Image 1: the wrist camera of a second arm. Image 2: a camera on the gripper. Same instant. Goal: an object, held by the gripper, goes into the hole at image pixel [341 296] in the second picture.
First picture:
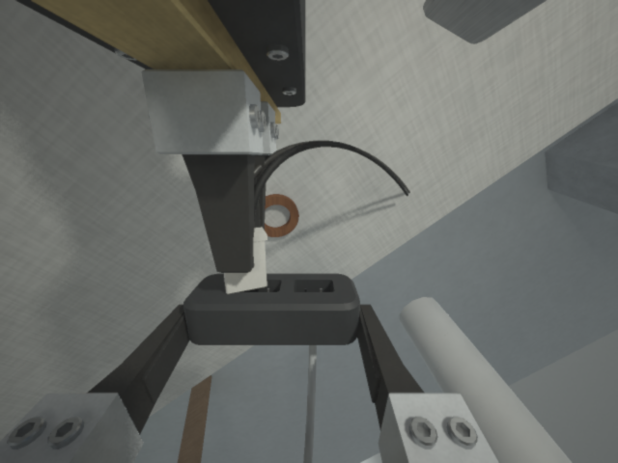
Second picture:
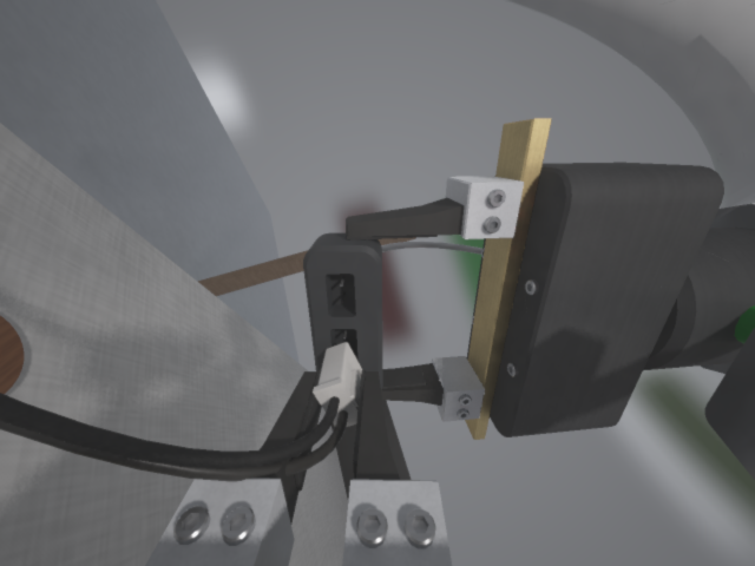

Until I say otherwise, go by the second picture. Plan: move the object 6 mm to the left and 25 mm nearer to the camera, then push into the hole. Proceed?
Not yet. Turn the object 22° clockwise, as seen from its back end. Then make that move, and push it straight in.

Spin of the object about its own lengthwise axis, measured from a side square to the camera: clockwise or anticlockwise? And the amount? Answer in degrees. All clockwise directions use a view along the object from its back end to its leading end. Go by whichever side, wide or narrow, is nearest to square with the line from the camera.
Anticlockwise, 31°

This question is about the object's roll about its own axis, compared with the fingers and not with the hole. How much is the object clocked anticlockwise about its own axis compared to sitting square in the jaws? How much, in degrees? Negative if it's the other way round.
22
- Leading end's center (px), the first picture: (245, 284)
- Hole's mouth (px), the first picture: (313, 285)
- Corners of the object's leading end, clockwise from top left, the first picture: (224, 282), (262, 276), (267, 286), (226, 294)
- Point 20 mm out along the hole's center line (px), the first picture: (313, 236)
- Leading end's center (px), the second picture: (345, 360)
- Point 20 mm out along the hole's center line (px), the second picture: (331, 330)
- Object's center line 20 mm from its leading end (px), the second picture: (339, 404)
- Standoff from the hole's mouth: 0 mm
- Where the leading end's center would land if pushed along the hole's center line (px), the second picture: (345, 360)
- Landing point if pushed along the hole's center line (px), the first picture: (245, 285)

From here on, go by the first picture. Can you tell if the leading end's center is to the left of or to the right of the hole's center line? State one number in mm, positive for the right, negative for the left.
-26

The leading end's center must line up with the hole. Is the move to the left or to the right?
Right

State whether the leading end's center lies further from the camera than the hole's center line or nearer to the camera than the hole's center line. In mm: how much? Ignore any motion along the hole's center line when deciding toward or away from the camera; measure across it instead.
Further, 4 mm

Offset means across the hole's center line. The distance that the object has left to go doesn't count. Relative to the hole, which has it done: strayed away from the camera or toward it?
away
